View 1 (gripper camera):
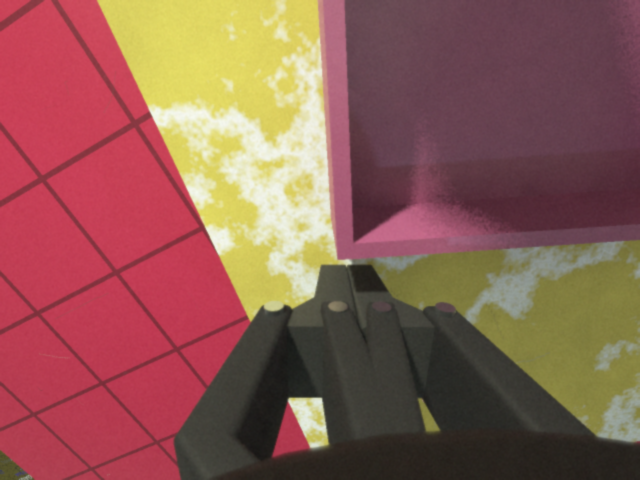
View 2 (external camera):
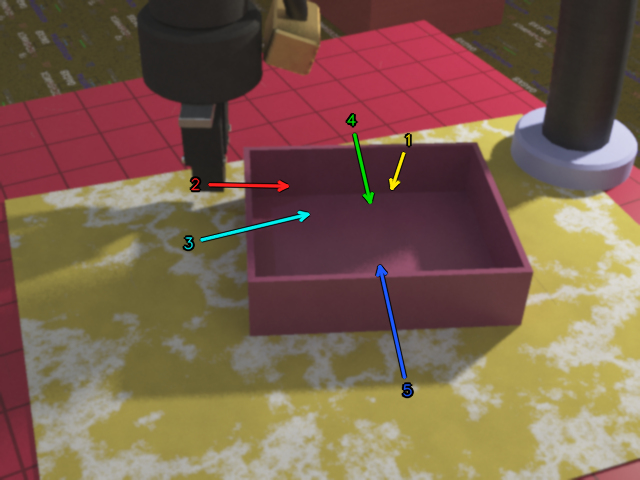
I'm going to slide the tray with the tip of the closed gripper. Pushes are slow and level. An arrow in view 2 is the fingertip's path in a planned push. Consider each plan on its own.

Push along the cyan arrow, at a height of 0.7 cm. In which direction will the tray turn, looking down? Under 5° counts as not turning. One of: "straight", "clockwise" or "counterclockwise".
clockwise

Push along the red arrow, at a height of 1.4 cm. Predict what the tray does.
It slides, and turns clockwise by about 10° (seen from above).

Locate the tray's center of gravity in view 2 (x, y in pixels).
(372, 239)
